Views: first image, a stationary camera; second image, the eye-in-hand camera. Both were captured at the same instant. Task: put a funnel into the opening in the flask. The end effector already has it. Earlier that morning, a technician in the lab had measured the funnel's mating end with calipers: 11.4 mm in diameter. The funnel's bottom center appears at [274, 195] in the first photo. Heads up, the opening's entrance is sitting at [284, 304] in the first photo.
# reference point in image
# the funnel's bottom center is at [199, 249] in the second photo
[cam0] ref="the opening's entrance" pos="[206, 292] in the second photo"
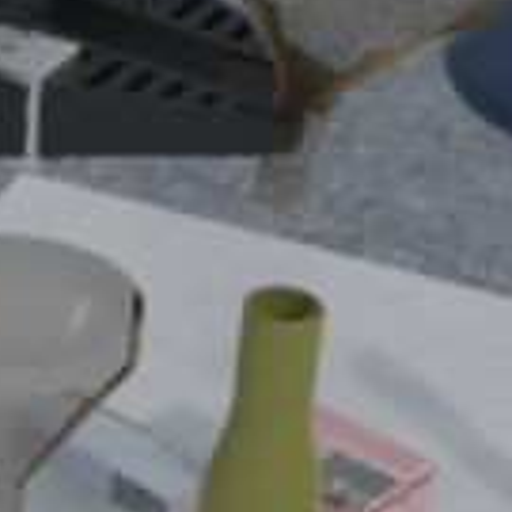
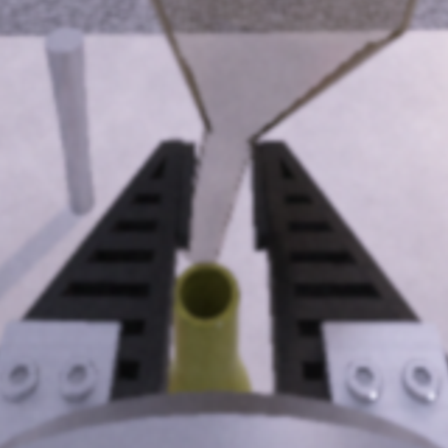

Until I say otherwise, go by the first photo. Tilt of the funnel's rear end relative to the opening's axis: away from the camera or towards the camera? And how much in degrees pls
towards, 17 degrees
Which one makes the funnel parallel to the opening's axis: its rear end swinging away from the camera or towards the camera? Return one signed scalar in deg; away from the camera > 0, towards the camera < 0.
17
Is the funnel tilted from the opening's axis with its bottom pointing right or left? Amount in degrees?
left, 8 degrees
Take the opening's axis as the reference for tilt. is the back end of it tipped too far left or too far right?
right
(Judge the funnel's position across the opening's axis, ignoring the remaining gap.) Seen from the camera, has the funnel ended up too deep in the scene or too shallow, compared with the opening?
Too deep
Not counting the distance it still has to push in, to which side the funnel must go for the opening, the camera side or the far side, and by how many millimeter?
To the camera side, 3 mm.
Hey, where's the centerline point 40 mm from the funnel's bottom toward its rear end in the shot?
[327, 31]
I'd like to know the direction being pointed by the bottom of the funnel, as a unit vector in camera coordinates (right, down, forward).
[-0.19, 0.61, 0.77]
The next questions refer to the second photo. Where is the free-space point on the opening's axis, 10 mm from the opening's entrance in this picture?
[206, 263]
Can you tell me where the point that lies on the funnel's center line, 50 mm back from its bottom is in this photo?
[254, 37]
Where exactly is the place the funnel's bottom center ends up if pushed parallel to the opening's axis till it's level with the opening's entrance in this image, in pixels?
[200, 314]
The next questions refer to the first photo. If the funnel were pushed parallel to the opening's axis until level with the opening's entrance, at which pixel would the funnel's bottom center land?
[262, 295]
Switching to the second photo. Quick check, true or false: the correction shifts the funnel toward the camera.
False
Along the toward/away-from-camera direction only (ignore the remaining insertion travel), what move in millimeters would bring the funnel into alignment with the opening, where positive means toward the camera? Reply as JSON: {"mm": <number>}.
{"mm": -5}
